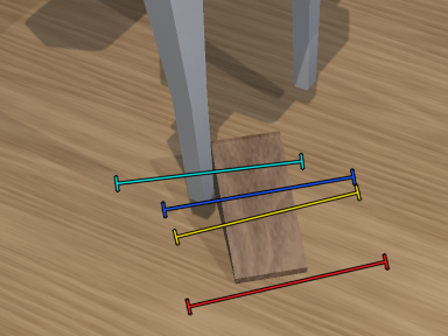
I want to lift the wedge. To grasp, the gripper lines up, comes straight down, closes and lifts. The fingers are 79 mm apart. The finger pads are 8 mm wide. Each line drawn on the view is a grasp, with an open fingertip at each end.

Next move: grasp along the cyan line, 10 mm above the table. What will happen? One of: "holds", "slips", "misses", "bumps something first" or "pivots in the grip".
slips
